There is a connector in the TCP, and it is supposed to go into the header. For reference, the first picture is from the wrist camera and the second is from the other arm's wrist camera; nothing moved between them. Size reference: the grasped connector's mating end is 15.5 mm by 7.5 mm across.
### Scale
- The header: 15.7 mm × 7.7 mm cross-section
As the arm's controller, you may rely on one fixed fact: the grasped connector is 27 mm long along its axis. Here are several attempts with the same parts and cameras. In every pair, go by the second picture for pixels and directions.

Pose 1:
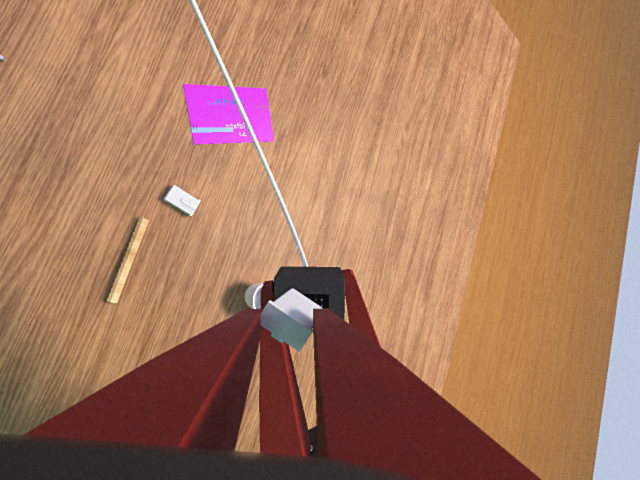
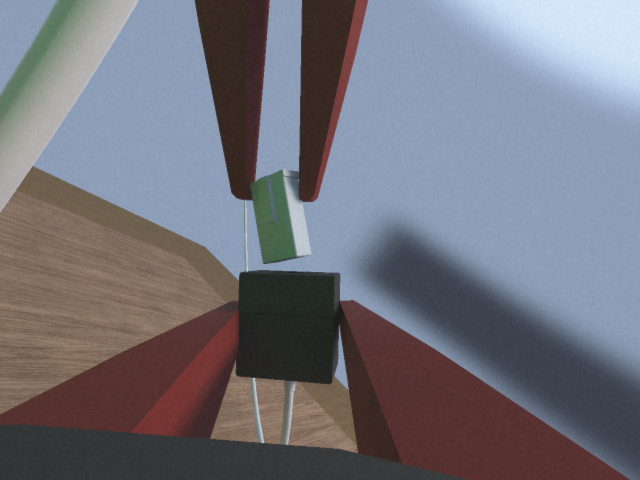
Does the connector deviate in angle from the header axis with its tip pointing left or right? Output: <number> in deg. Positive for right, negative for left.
12
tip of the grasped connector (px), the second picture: x=286, y=259
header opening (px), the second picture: x=293, y=272

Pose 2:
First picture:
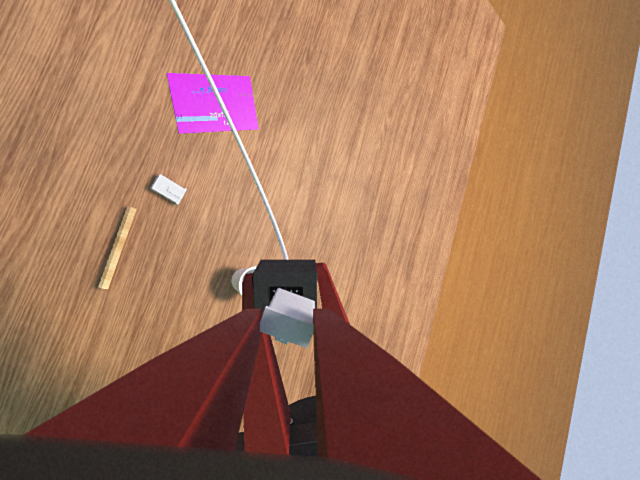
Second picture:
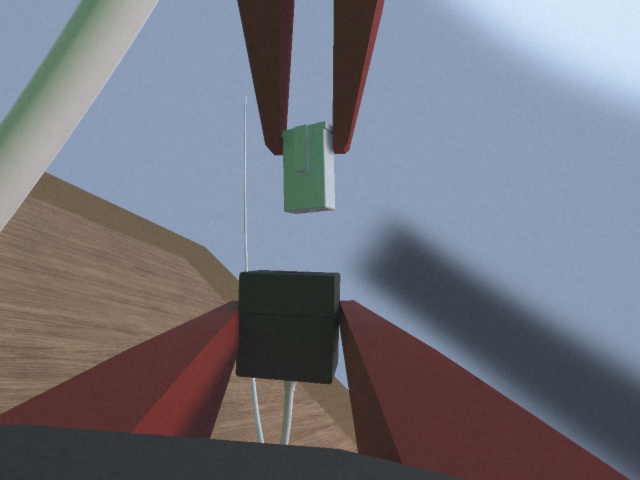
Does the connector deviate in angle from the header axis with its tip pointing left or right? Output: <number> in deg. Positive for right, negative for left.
3
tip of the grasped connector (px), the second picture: x=309, y=210
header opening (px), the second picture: x=293, y=272
